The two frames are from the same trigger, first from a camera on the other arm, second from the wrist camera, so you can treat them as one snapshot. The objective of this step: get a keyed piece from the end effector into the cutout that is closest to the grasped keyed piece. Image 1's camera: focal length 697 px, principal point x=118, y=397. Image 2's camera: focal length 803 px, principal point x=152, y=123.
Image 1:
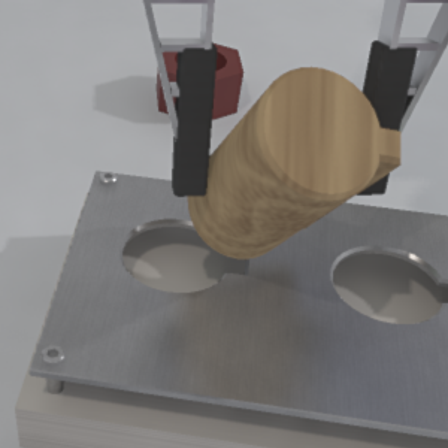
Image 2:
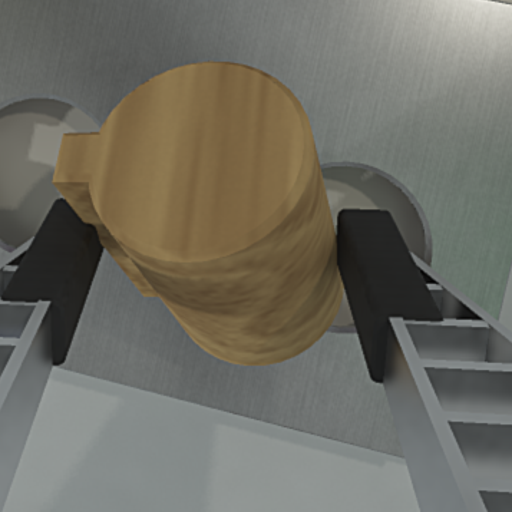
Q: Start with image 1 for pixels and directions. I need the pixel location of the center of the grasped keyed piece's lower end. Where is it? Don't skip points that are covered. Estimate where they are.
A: x=237, y=207
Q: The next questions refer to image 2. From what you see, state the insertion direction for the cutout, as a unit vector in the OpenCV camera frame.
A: [0.11, -0.01, 0.99]
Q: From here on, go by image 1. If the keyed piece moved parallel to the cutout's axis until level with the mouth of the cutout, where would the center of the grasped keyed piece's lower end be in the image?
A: x=230, y=244
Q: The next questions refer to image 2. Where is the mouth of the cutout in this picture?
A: x=343, y=247
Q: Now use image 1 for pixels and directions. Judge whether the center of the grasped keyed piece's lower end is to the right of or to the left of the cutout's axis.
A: right
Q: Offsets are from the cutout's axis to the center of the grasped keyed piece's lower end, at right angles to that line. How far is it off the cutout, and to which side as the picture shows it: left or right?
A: 16.8 mm to the right
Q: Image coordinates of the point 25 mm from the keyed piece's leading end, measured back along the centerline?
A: x=274, y=174
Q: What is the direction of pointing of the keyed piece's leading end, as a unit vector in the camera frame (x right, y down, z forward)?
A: [-0.24, 0.10, 0.97]
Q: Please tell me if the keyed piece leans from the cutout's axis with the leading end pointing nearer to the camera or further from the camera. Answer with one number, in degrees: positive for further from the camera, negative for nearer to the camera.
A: 30
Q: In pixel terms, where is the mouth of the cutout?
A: x=175, y=253
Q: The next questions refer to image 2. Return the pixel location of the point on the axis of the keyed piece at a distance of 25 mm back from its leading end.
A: x=230, y=226
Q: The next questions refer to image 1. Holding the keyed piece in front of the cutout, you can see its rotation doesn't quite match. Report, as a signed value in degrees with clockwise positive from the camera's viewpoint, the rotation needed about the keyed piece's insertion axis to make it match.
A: +11 degrees
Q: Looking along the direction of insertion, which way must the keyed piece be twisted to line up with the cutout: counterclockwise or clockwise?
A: clockwise
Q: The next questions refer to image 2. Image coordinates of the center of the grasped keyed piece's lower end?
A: x=256, y=281
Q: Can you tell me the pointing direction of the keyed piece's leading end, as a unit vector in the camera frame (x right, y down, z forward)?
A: [0.28, 0.53, 0.80]
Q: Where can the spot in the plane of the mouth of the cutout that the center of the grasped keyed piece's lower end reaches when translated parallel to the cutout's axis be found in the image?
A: x=255, y=267
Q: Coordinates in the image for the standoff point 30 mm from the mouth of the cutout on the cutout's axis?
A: x=365, y=275
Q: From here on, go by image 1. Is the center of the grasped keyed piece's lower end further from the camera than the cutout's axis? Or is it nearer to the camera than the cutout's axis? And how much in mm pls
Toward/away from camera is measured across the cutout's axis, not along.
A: 8.6 mm further
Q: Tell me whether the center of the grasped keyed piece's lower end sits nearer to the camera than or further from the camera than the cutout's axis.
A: further
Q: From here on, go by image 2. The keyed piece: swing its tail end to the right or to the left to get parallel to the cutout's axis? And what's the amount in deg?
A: 11° right
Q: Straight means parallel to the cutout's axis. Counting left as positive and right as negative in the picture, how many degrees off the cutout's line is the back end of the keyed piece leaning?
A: 11°
